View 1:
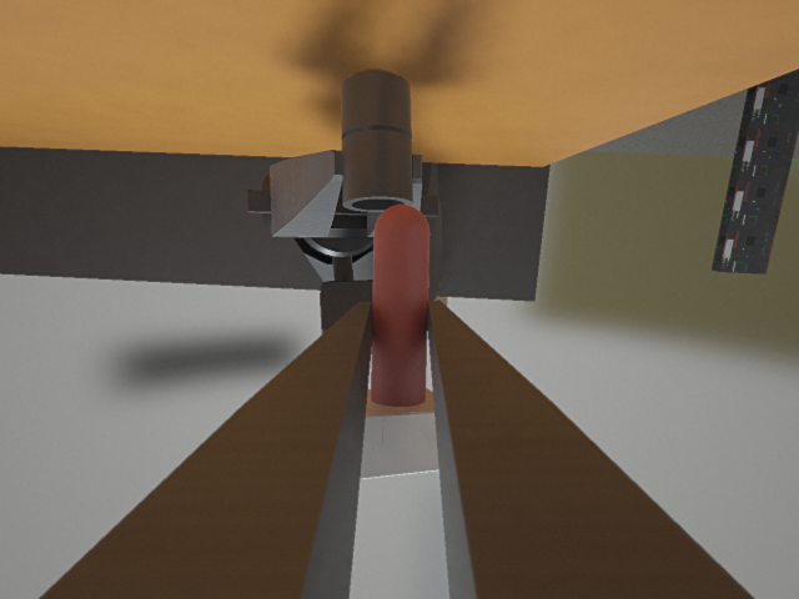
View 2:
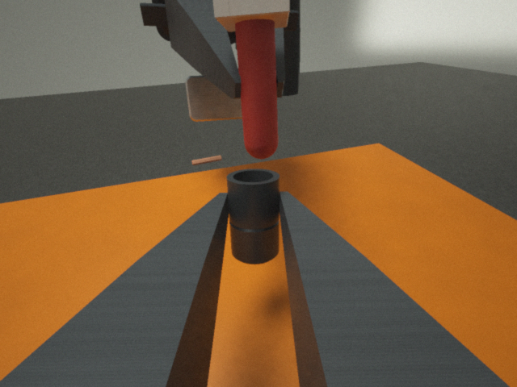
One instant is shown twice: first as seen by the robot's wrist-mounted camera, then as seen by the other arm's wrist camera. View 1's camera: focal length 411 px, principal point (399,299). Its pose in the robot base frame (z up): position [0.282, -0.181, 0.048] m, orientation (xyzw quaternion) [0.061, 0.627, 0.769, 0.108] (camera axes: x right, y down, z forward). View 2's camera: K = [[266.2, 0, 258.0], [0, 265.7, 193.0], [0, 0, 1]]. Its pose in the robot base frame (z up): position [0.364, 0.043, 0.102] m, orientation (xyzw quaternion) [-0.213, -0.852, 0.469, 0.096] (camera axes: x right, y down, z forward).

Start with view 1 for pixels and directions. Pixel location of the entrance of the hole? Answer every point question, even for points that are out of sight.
(378,205)

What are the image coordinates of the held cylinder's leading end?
(402,205)

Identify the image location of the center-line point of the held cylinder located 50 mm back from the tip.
(398,377)

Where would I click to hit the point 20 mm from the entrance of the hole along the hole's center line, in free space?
(379,266)

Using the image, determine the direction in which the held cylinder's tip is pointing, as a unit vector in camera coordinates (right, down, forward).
[0.02, -1.00, -0.02]

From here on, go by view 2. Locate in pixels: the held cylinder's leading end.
(262,158)

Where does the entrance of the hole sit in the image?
(253,175)

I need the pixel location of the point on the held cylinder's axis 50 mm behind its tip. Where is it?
(255,41)

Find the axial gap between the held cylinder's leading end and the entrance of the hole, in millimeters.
3.7 mm

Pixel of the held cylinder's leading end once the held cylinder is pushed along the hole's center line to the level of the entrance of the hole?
(262,165)

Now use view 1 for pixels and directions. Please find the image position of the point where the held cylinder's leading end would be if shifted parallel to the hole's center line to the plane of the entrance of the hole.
(402,192)

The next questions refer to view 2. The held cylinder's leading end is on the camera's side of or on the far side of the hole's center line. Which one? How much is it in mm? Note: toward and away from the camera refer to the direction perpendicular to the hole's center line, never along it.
Far side, 16.7 mm

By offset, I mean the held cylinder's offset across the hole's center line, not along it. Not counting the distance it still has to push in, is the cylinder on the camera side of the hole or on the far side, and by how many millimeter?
On the far side, 16.7 mm.

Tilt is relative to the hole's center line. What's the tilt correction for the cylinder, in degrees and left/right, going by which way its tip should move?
2.3° left

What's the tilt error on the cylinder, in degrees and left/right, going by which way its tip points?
2.3° right

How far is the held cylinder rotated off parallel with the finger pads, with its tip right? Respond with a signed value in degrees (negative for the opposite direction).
2.5
